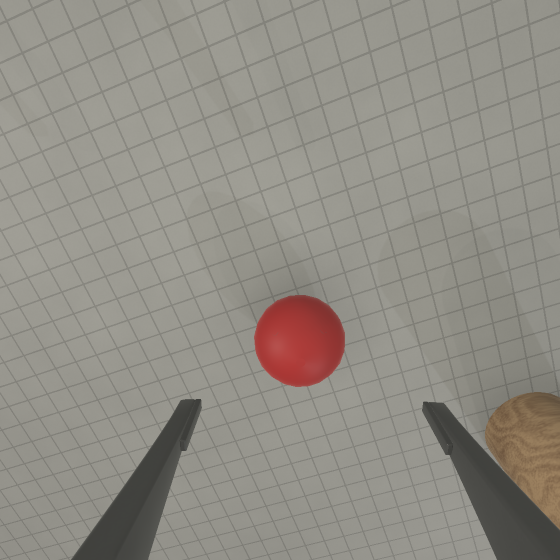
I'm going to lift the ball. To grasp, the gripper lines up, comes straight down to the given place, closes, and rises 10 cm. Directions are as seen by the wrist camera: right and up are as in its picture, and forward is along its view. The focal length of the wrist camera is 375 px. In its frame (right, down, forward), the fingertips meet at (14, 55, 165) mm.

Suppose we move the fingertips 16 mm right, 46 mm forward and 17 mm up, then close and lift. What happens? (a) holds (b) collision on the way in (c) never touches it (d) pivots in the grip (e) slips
a

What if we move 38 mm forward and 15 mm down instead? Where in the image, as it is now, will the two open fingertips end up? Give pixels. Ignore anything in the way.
(216, 407) and (395, 410)

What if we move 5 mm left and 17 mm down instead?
(191, 442) and (411, 445)
